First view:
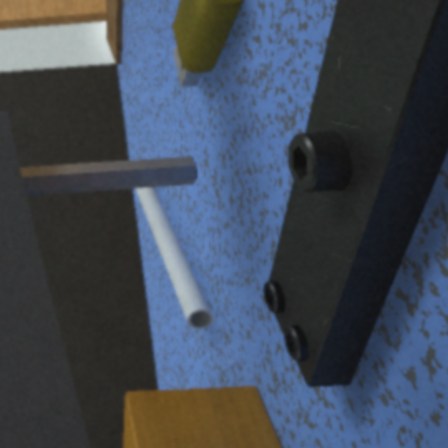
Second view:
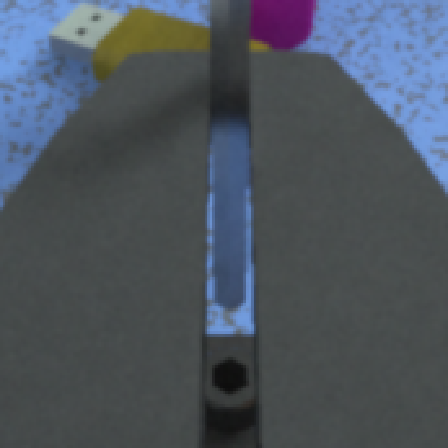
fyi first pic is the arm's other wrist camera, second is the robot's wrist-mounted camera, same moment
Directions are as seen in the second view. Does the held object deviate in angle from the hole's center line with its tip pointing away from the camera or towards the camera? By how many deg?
0.1° away
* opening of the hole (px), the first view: (299, 162)
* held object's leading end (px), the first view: (193, 170)
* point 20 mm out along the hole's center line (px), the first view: (160, 172)
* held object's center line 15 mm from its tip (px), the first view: (90, 177)
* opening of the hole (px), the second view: (229, 376)
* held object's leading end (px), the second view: (229, 296)
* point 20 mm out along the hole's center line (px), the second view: (229, 266)
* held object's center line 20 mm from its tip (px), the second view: (229, 168)
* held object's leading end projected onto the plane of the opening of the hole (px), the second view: (229, 376)
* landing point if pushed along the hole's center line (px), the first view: (300, 163)
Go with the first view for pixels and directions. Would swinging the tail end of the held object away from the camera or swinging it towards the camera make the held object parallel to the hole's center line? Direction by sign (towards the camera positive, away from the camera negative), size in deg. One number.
-0.1
